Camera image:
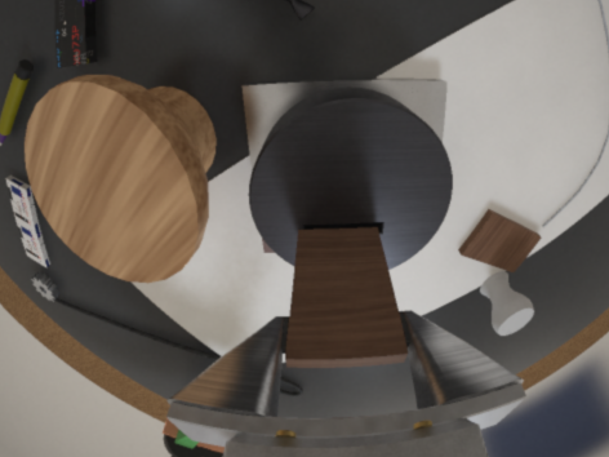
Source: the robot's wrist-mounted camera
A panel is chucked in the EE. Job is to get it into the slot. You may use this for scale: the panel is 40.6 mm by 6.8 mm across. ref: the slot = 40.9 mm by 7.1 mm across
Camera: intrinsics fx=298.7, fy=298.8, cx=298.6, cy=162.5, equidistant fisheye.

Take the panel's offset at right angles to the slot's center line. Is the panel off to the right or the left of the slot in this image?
The left

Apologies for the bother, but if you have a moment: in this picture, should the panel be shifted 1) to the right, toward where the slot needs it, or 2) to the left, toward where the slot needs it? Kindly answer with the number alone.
1

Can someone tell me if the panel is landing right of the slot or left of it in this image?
It's landing left of it.
